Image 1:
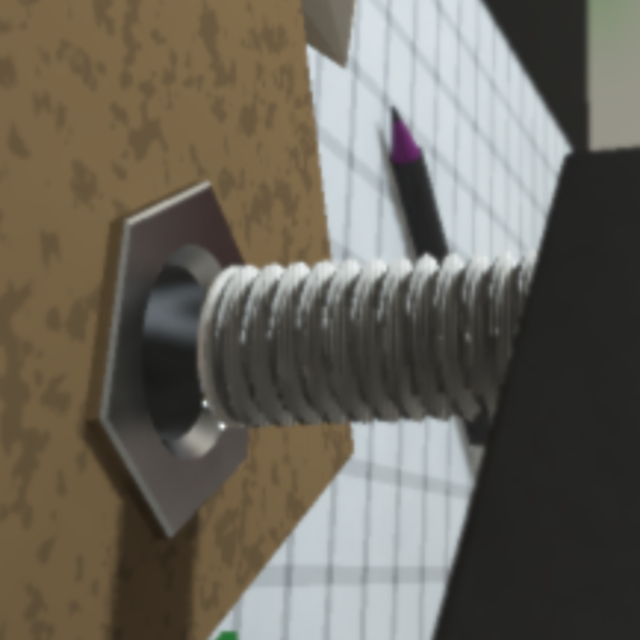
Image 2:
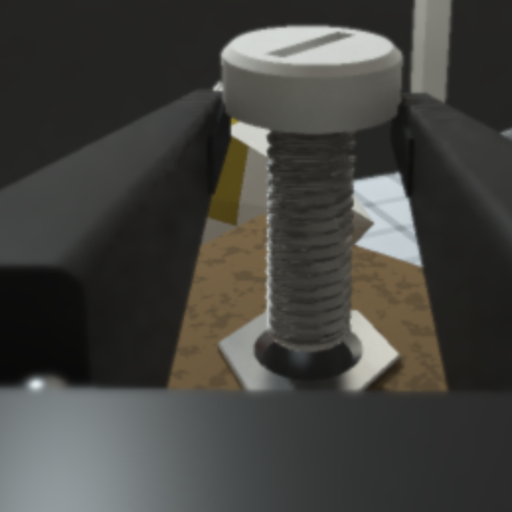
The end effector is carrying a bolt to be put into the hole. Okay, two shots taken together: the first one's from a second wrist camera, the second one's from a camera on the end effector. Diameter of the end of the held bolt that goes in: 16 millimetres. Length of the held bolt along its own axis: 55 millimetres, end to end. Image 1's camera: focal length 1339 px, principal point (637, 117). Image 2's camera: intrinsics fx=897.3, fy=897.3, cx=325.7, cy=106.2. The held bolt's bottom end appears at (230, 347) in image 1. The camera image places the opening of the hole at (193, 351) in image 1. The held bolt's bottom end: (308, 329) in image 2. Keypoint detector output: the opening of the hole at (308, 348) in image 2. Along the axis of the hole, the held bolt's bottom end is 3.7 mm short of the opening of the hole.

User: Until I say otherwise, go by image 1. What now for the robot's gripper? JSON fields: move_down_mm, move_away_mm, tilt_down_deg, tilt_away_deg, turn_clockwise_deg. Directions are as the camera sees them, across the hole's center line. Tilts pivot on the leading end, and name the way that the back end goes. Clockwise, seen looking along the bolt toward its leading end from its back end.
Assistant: {"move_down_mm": 0.2, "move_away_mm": -0.2, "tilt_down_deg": 0, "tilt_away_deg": 0, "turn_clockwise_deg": 0}
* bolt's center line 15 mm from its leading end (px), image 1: (380, 340)
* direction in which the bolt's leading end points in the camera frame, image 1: [-0.99, 0.06, 0.12]
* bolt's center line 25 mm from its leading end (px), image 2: (310, 207)
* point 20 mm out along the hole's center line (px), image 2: (309, 251)
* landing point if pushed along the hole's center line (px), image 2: (308, 347)
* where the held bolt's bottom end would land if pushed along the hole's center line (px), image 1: (194, 348)
